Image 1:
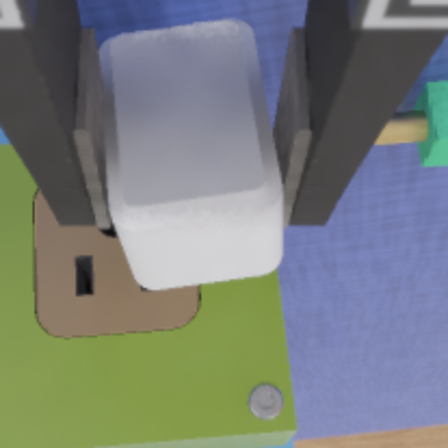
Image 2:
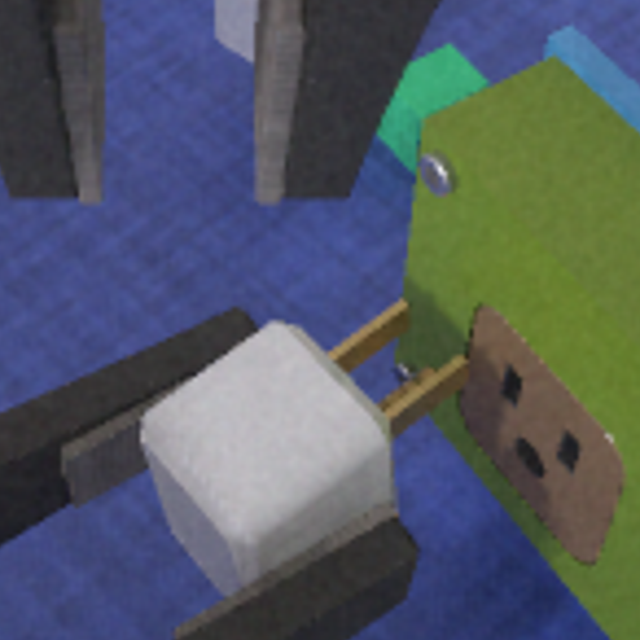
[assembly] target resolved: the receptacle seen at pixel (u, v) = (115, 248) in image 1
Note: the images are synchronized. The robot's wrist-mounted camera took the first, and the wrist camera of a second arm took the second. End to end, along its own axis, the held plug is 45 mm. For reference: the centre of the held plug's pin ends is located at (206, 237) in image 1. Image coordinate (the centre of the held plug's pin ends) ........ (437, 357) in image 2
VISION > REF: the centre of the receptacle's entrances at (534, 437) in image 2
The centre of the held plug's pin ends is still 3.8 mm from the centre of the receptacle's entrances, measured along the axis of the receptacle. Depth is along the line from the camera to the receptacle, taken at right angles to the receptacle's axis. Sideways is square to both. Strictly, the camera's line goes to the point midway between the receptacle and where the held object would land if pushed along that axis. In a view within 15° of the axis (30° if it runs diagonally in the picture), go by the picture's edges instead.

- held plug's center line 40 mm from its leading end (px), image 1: (186, 127)
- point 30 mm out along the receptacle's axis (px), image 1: (102, 189)
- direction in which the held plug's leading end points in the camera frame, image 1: [0.09, 0.46, 0.88]
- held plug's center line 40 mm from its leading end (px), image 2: (227, 515)
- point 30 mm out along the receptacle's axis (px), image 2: (364, 537)
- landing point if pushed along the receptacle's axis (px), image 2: (457, 345)
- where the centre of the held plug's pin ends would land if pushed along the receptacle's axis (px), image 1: (205, 243)

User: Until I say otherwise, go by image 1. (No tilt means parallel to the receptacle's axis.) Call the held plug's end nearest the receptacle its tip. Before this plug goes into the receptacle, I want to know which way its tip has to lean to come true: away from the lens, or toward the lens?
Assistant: Away from the lens

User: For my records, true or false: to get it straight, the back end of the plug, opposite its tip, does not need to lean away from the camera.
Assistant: True

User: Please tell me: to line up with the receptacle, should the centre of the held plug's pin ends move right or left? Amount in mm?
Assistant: left, 18.4 mm

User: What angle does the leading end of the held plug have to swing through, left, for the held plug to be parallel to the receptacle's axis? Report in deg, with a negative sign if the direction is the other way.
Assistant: 5

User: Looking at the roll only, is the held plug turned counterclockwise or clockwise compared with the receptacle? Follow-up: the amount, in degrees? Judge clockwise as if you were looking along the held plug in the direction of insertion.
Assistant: counterclockwise, 2°

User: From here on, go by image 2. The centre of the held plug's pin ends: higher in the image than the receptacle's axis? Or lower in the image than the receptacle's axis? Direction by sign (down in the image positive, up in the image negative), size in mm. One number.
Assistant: -17.0

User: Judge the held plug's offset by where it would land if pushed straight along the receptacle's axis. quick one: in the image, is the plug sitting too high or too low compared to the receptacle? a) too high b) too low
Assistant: a

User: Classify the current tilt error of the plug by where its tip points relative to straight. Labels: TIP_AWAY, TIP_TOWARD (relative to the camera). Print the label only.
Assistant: TIP_TOWARD

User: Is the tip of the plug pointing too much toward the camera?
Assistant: Yes
